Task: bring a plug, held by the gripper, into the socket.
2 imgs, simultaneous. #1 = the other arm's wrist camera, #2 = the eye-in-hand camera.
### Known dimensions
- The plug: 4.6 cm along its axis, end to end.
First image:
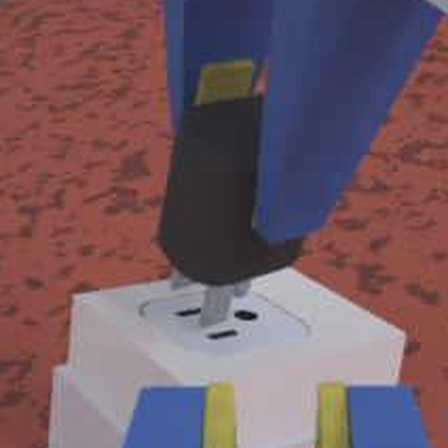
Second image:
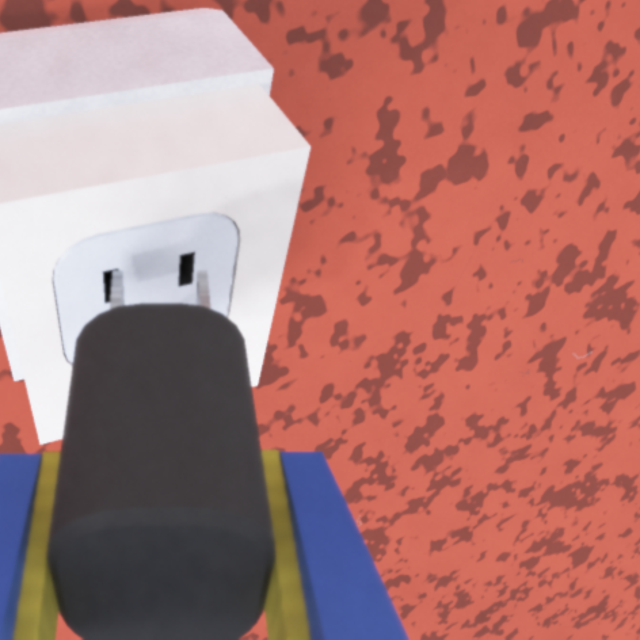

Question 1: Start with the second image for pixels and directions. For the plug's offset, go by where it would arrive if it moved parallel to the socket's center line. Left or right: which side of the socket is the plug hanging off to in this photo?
right
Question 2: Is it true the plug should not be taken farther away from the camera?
No
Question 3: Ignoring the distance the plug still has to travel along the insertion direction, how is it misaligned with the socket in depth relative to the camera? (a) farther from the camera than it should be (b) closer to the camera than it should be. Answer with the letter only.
b
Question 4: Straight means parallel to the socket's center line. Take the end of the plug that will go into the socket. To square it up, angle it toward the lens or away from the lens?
Toward the lens
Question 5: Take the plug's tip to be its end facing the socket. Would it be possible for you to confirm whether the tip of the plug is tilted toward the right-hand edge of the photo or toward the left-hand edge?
It is tilted toward the right-hand edge.
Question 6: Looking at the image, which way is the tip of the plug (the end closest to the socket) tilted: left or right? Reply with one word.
right
